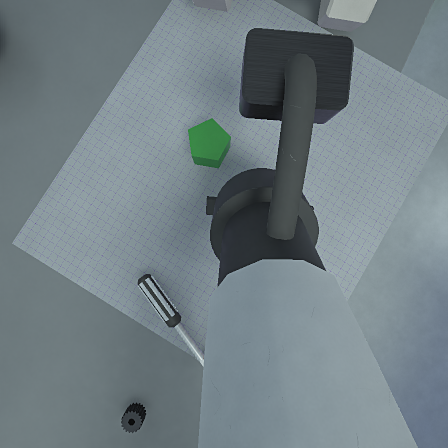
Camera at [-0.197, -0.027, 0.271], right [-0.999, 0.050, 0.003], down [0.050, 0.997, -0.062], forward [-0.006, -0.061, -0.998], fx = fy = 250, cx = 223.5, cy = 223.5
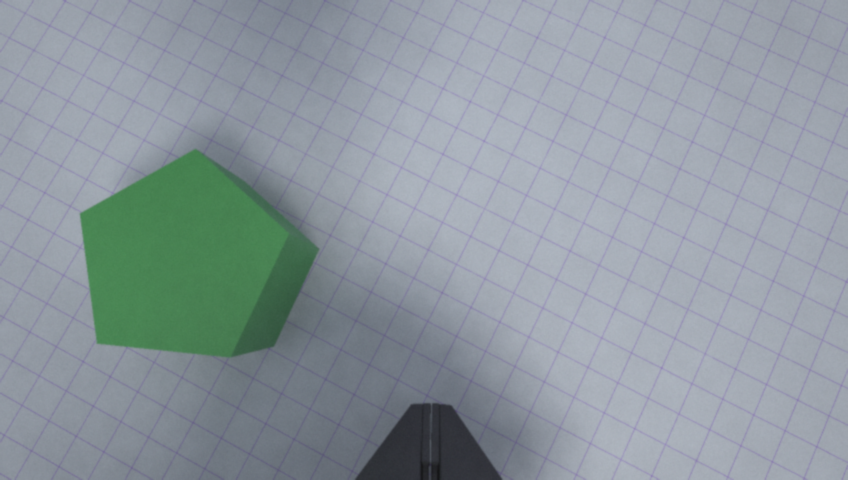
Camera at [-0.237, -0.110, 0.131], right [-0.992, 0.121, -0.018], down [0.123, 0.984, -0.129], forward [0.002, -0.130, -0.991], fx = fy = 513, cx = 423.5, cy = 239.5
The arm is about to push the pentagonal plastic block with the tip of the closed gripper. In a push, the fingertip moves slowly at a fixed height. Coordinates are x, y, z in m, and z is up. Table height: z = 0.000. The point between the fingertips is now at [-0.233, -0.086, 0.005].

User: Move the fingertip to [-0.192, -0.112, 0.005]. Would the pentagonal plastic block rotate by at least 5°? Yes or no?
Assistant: Yes

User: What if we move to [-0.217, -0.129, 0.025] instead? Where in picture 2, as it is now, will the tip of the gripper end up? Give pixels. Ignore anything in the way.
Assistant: [325, 229]
